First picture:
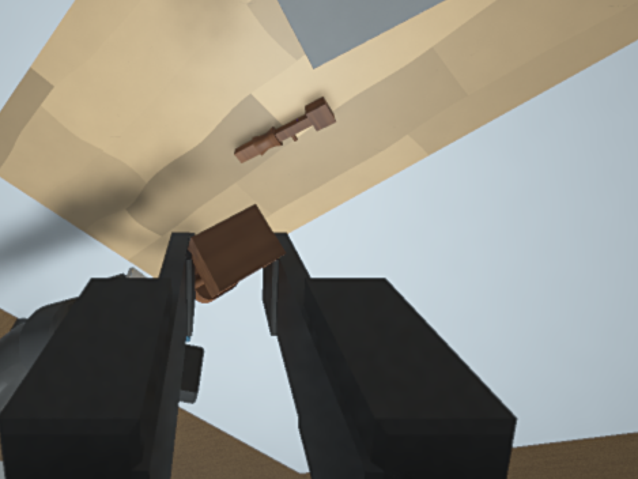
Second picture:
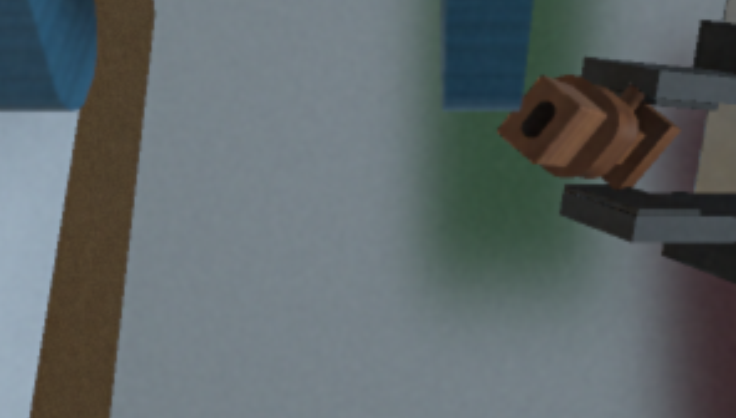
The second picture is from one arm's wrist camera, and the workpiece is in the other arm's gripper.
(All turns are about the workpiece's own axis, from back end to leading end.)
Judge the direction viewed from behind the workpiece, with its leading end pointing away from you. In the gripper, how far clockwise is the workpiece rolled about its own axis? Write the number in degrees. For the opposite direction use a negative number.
-29

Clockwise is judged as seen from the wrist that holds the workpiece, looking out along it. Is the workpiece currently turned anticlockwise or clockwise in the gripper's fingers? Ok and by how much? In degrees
29° anticlockwise
